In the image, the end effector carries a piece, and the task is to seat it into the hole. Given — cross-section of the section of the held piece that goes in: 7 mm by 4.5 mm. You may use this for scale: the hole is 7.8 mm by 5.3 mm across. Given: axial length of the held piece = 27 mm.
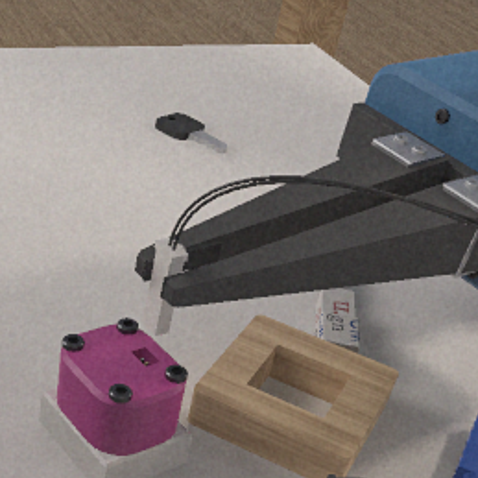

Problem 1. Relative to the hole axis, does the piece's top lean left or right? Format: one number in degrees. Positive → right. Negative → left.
1
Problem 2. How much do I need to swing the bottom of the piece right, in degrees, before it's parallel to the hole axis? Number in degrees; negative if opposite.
1
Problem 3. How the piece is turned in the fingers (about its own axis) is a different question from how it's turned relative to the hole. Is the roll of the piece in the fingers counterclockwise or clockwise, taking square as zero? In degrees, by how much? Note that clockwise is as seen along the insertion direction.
Hard to tell from this view: somewhere between 31° clockwise and 1° clockwise. I'd look again from closer, or from another side.
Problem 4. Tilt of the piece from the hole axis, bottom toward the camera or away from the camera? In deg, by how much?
Away, 2°
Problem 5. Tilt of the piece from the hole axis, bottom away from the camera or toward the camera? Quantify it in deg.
Away, 2°
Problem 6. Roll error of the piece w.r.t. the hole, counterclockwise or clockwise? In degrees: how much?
Hard to tell from this view: probably between 25° clockwise and 6° counterclockwise. I'd look again from closer, or from another side.
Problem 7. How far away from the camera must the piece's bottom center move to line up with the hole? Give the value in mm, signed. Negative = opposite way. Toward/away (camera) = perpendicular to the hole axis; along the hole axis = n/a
2.5
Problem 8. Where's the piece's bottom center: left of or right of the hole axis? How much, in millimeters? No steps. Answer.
Right, 1.4 mm
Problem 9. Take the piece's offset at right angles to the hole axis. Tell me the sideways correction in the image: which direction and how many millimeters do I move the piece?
Left, 1.4 mm
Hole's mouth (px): (145, 356)
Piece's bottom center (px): (155, 327)
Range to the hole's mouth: 25.7 cm
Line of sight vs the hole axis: 53°
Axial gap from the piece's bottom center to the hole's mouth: 12.5 mm
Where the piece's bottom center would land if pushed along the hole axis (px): (149, 362)
